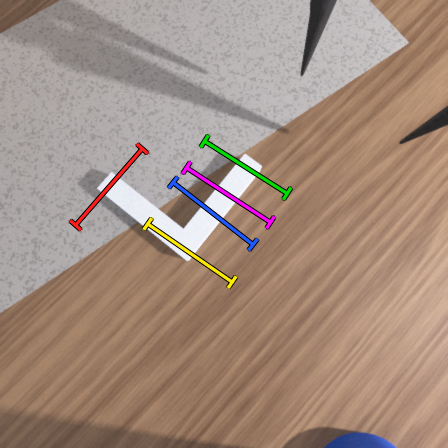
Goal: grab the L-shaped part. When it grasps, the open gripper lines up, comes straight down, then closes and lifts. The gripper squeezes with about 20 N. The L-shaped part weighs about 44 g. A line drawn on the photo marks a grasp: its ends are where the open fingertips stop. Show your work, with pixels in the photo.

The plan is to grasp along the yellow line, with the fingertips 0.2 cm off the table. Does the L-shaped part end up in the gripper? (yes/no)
Open fingertips: [147, 223] and [232, 282]
Way in: a finger hits the L-shaped part at [143, 219].
Answer: no
